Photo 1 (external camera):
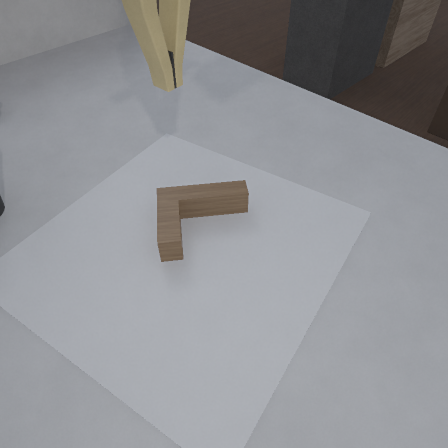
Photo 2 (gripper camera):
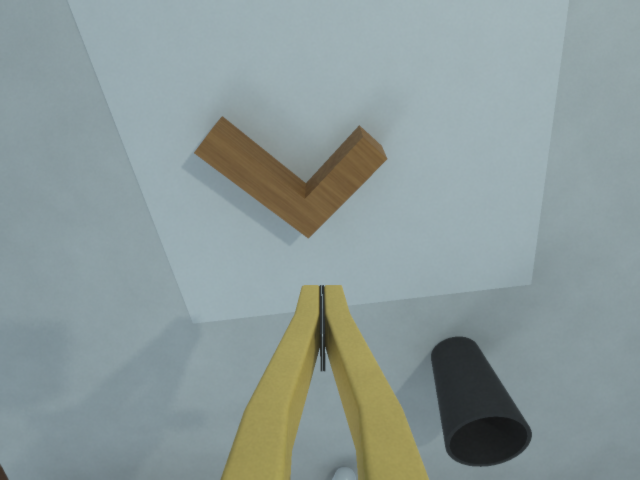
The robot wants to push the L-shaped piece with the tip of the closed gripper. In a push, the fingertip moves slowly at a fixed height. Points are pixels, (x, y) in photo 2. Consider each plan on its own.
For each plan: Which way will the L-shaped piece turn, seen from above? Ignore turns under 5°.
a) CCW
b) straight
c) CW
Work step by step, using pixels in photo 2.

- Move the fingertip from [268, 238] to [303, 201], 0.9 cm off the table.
Center of mass: [295, 176]
Looking along the push, its line passes 1.9 cm right of the center of mass.
Pushing on the right turns it counterclockwise.
Answer: a

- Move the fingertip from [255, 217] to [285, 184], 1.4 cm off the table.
Center of mass: [295, 176]
Looking along the push, its line passes 0.1 cm left of the center of mass.
That leaves almost no lever to turn it.
Answer: b
